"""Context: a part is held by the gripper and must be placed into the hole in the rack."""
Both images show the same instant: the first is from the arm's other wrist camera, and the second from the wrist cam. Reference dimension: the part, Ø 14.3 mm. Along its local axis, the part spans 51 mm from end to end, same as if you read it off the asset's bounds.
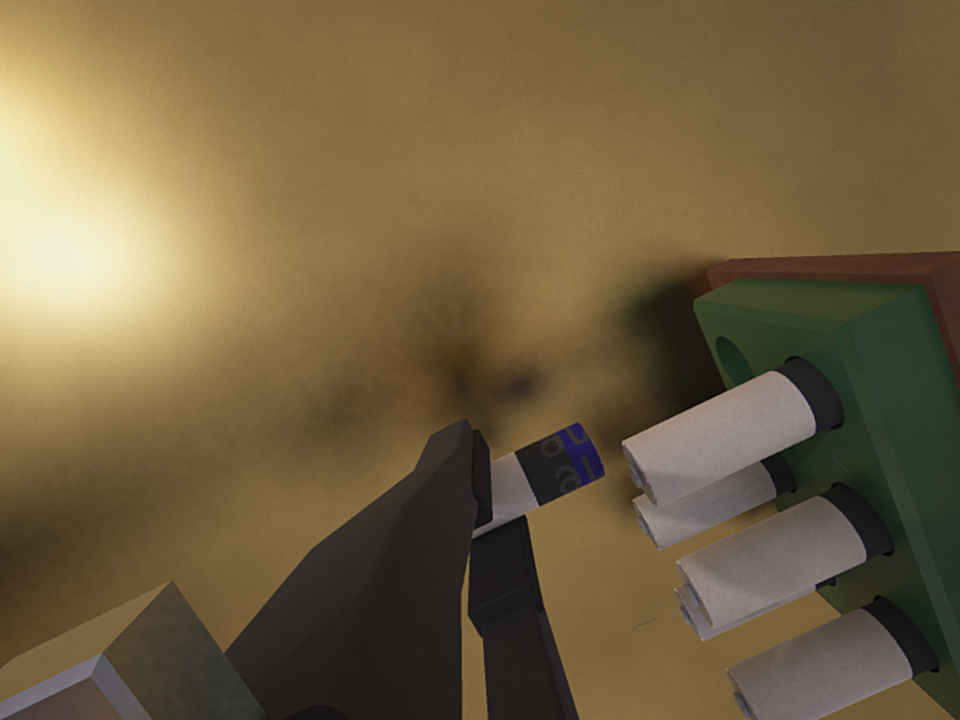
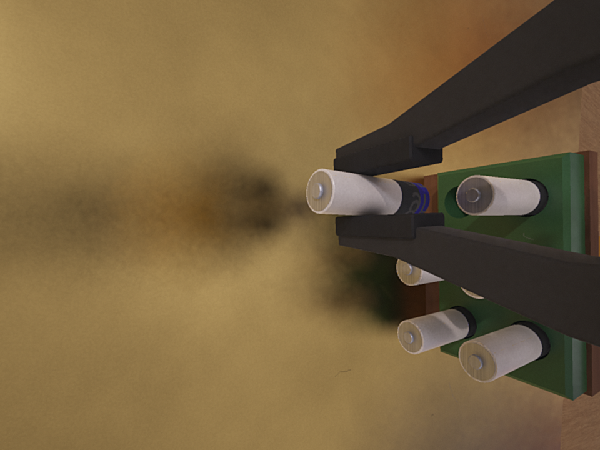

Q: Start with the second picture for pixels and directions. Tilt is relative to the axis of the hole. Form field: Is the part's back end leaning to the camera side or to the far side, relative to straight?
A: The back end leans 4° to the camera side.

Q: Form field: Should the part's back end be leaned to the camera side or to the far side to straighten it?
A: The back end should be leaned 4° to the far side.

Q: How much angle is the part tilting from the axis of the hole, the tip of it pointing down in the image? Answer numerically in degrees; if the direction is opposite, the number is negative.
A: 2

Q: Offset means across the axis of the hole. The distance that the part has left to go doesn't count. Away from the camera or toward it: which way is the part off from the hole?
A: toward

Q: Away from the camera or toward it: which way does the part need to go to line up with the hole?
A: away

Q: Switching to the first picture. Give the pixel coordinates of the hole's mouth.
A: [734, 364]

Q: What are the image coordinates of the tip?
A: [591, 448]

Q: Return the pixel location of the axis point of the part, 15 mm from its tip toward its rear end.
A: [535, 474]

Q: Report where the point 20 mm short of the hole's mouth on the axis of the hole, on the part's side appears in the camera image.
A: [662, 399]

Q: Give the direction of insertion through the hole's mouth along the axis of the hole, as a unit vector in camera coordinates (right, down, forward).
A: [0.90, -0.44, -0.05]

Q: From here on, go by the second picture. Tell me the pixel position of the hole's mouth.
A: [459, 202]

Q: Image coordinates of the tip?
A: [414, 200]

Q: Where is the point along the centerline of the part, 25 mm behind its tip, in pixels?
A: [372, 196]

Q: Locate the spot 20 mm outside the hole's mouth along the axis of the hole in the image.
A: [433, 201]

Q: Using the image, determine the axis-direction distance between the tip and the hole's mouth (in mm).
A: 42 mm

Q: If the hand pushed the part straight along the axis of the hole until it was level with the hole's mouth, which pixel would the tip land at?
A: [474, 202]

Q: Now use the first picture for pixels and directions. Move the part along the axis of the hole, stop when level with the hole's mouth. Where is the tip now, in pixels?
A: [751, 372]
